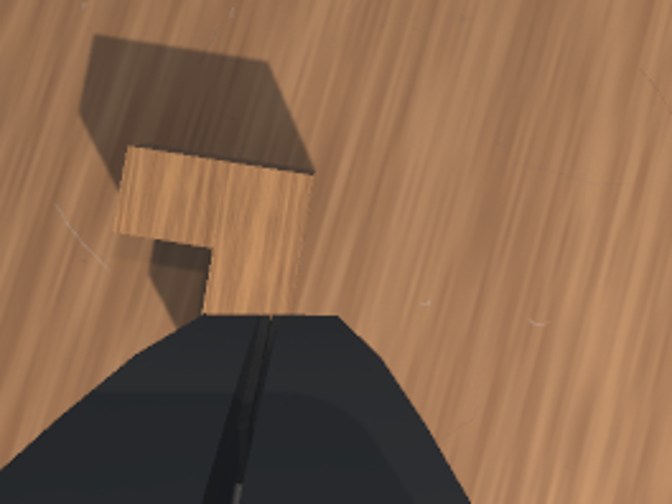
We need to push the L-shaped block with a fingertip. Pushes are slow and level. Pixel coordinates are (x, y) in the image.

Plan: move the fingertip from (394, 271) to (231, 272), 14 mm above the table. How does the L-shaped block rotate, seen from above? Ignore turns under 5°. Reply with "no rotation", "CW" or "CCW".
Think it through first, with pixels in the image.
In the image, it goes mostly left.
The center of mass is at (231, 253).
The push's line passes below the center of mass.
Pushing left, below the center of mass, turns it clockwise.
Answer: CW
